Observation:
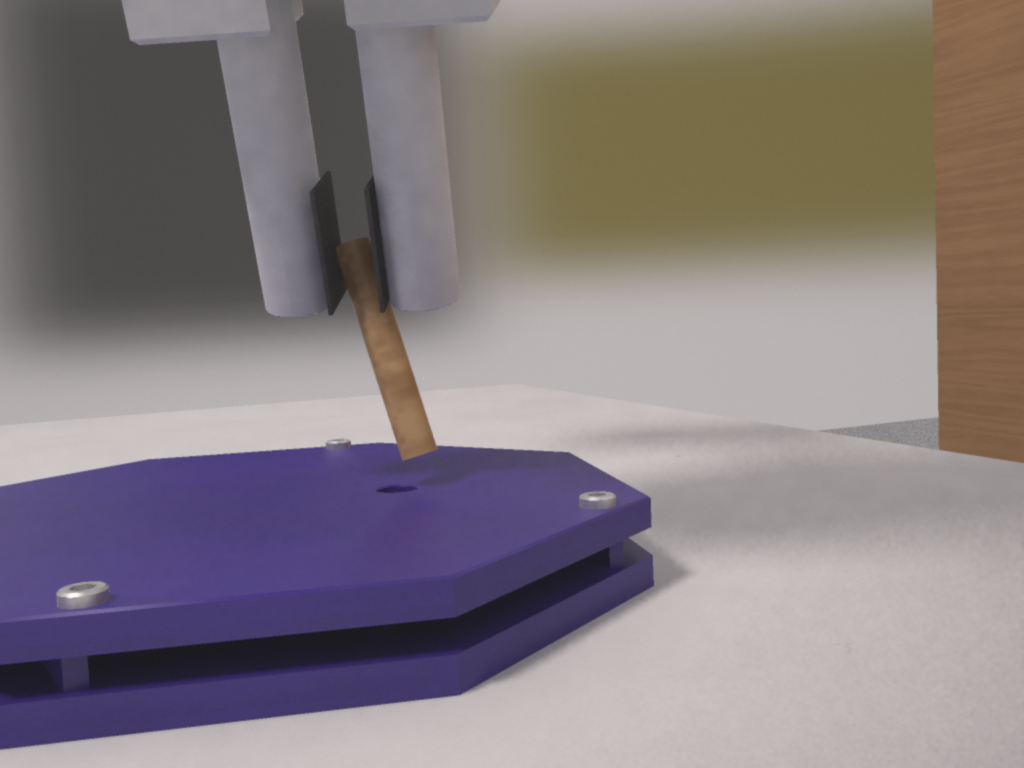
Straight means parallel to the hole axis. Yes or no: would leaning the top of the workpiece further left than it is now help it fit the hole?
no
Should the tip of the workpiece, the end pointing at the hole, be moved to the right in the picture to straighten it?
No
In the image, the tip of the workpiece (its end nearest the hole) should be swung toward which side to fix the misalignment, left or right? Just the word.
left
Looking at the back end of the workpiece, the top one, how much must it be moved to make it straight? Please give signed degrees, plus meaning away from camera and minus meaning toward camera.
-8°
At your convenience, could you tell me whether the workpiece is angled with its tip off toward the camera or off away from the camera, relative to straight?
Toward
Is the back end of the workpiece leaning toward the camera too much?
No
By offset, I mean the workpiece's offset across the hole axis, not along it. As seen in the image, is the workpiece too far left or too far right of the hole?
Too far right
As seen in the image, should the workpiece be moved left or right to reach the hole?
Left
